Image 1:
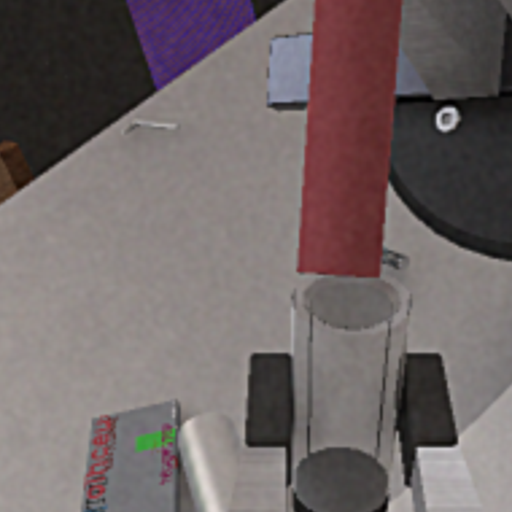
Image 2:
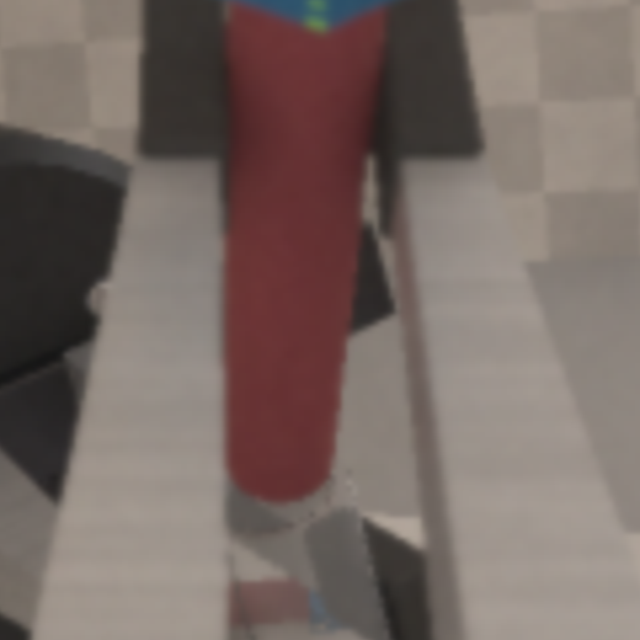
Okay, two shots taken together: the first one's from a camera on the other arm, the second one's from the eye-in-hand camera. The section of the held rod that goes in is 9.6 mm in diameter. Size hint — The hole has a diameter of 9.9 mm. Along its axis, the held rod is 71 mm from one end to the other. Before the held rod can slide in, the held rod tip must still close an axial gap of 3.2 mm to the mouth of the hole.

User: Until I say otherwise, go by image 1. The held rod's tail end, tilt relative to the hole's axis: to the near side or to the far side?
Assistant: far side
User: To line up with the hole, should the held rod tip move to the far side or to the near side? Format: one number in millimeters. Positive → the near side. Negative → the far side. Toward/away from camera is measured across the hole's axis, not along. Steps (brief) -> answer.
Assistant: Image 1: tip at (338, 275), hole at (351, 299)
Image 2: tip at (277, 452), hole at (269, 492)
Let g be the gap along the axis, d the offset away from image 1's camera, and s the offset to the right in image 1
s ≈ -1.7 mm
In image 1 it looks 2.7 mm out along the axis: 0.83 g + 0.56 d + 0.01 s = 2.7
In image 2 it looks 3.0 mm out along the axis: 0.87 g - 0.47 d - 0.16 s = 3.0
Solving: g = 3.2 mm, d = 0.1 mm
Final answer: 0.1
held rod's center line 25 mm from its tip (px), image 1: (355, 47)
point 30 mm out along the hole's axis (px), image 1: (366, 30)
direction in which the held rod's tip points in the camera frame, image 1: [-0.07, 0.99, 0.14]
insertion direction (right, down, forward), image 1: [0.00, 0.75, 0.66]
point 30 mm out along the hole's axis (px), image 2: (184, 168)
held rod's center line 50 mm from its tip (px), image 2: (305, 29)
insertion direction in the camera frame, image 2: [0.24, 0.94, 0.25]
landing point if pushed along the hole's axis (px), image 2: (286, 485)
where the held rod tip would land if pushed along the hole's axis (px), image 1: (337, 298)
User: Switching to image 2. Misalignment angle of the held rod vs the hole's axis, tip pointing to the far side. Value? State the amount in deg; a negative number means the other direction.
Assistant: 32
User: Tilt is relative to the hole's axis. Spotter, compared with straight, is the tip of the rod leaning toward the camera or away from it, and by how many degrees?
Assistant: Away from the camera, 32°
